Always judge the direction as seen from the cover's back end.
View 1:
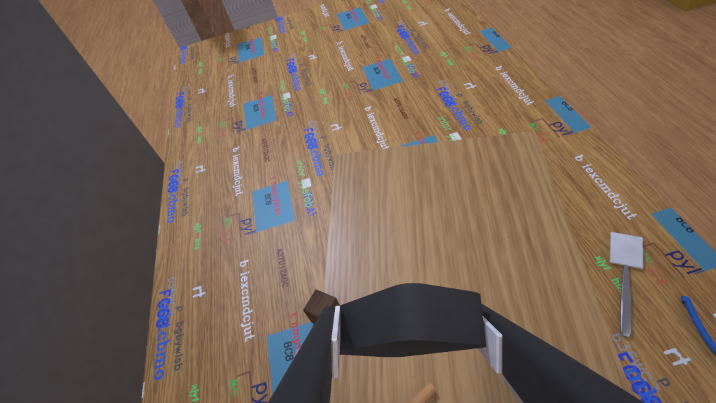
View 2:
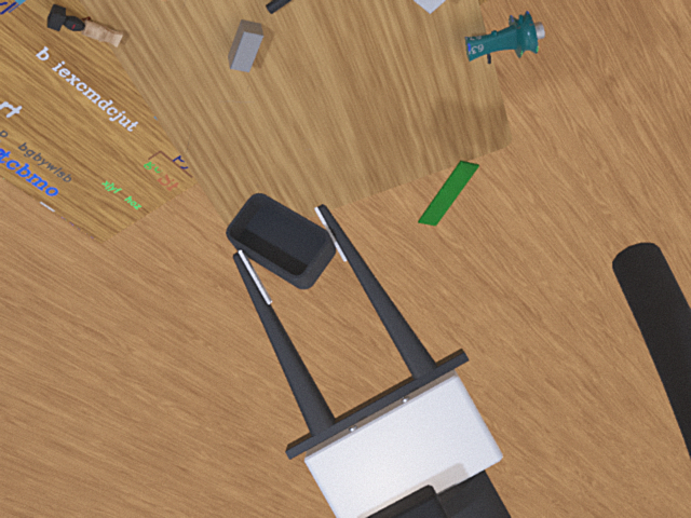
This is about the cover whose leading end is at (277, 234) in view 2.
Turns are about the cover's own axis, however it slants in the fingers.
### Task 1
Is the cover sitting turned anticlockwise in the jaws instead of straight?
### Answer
No
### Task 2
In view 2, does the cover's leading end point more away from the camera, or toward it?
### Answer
Toward
